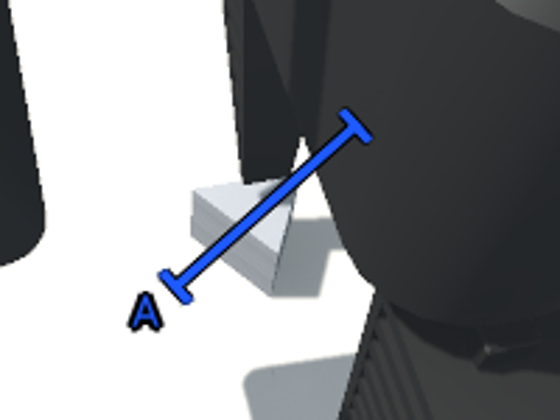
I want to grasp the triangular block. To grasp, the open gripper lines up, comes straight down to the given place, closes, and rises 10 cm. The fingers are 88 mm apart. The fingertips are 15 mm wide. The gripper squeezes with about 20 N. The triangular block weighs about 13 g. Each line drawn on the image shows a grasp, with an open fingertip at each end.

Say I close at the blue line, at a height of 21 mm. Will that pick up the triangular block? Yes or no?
Yes
